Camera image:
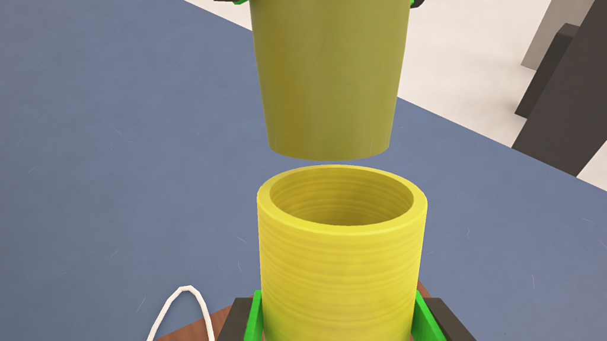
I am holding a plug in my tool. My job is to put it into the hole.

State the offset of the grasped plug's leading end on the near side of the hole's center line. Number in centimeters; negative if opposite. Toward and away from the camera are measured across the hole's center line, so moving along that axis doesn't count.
-0.6
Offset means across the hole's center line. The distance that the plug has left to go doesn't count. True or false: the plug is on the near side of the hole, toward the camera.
False
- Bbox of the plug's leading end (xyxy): [268, 128, 388, 161]
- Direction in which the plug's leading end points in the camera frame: [0.02, 0.94, 0.34]
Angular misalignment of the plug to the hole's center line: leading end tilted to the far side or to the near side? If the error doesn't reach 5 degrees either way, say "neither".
neither
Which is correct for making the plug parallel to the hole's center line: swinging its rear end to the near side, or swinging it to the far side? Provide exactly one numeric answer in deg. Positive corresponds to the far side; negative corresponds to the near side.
0
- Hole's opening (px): (340, 191)
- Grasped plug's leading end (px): (328, 142)
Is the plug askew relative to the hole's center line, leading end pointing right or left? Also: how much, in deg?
Right, 1 degree
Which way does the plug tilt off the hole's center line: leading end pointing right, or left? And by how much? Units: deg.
Right, 1 degree
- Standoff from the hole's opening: 1.0 cm
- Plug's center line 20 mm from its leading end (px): (328, 57)
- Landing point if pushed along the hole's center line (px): (327, 181)
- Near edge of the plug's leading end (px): (326, 161)
